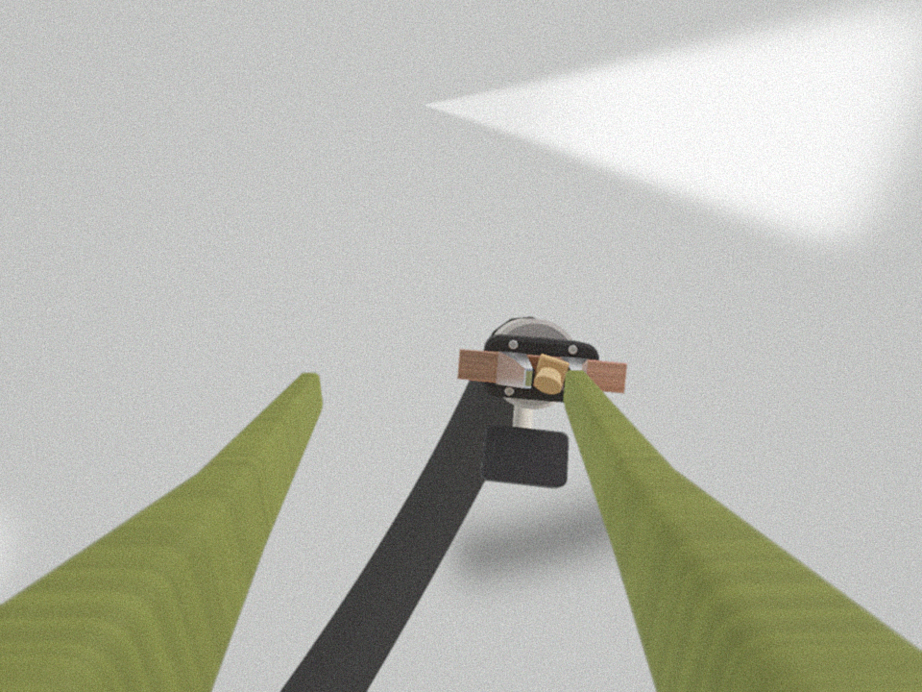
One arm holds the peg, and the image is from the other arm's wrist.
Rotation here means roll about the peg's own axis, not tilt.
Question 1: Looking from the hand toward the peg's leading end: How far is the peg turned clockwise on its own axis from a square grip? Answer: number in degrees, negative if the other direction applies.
-13.3
